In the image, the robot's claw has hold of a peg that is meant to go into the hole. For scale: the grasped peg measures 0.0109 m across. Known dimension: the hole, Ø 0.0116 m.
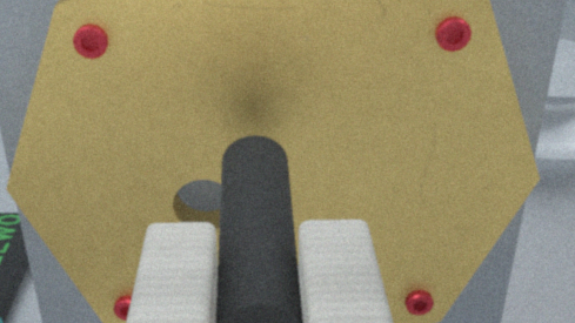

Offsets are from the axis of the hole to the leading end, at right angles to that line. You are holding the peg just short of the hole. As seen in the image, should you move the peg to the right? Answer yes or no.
No
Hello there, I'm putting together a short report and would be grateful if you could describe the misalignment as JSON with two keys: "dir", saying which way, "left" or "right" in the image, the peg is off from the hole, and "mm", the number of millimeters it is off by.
{"dir": "right", "mm": 8.5}
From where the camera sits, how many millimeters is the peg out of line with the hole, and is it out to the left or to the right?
8.5 mm, to the right
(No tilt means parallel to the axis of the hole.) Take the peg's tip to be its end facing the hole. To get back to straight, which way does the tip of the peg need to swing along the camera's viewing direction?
Away from the camera
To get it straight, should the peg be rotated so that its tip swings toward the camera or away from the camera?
Away from the camera
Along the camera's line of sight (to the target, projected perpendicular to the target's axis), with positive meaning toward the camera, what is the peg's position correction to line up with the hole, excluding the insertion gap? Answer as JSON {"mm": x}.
{"mm": -15.5}
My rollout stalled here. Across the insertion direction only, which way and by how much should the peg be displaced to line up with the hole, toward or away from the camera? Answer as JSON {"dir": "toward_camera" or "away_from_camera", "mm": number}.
{"dir": "away_from_camera", "mm": 15.5}
